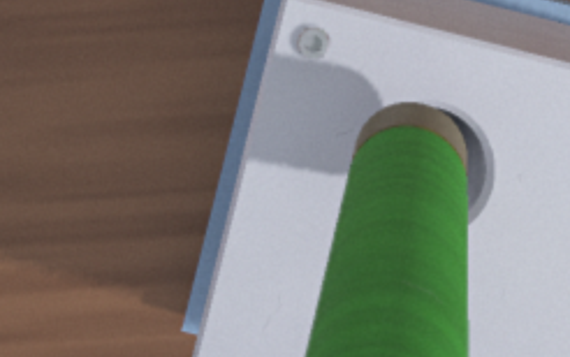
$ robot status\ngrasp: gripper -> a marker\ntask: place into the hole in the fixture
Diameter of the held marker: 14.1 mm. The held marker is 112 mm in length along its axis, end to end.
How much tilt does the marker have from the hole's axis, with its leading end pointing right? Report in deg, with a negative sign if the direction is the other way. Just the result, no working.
5
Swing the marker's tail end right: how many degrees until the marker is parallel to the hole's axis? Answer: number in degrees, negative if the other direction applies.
5
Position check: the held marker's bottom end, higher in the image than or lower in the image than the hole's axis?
higher
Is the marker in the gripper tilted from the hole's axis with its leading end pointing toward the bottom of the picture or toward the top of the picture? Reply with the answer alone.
up
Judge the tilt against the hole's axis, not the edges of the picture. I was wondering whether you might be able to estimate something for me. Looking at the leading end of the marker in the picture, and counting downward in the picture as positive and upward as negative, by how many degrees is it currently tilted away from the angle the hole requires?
-5°
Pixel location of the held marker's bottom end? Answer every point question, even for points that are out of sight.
(410, 154)
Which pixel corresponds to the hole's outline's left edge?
(363, 169)
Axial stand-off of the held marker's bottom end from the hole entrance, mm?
Can't tell exactly when looking along the axis: about 3 to 23 mm. A look from the side would settle it.
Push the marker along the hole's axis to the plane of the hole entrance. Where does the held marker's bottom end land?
(407, 139)
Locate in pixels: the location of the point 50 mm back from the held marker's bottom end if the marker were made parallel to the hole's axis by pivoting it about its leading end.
(437, 288)
